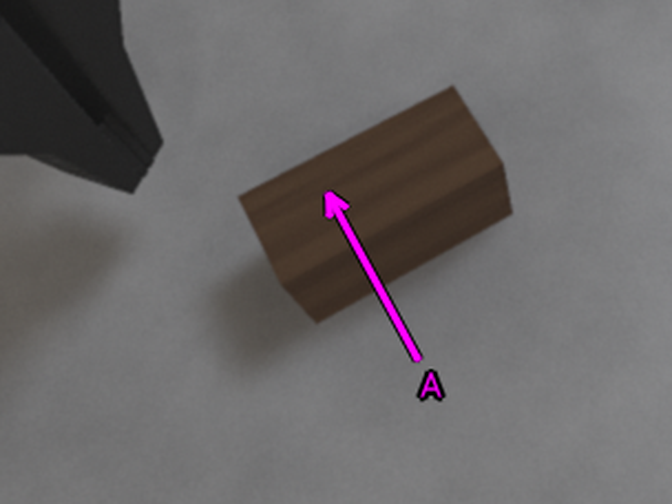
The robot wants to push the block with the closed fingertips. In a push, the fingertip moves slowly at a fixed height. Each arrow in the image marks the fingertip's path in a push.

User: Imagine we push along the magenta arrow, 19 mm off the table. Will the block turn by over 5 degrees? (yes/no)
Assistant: yes
